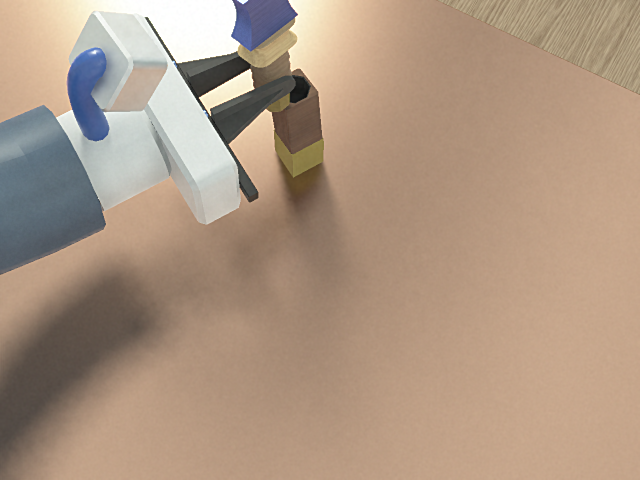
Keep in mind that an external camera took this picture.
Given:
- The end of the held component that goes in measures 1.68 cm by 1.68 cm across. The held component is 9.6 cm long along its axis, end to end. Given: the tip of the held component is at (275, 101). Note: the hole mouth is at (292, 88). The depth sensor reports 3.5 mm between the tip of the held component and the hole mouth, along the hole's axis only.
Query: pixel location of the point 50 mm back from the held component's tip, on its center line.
(267, 41)
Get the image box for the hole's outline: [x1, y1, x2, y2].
[275, 75, 309, 102]
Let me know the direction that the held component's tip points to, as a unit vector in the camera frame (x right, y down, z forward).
[0.05, 0.51, 0.86]
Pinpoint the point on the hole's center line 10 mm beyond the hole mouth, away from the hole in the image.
(291, 78)
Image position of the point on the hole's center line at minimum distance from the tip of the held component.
(292, 85)
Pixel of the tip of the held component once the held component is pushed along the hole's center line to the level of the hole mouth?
(276, 105)
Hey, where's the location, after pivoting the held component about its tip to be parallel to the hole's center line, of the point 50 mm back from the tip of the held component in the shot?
(266, 44)
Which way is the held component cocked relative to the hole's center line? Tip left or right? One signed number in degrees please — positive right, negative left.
-1
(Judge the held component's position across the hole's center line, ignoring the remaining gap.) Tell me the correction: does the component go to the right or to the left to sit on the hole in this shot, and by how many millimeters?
To the right, 11.1 millimeters
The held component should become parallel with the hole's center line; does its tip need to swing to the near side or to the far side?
Far side
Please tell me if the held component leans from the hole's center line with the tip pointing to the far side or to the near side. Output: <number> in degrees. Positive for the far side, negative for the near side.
-2
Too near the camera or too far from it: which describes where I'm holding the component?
Too near the camera.
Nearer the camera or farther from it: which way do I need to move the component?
Farther from it.
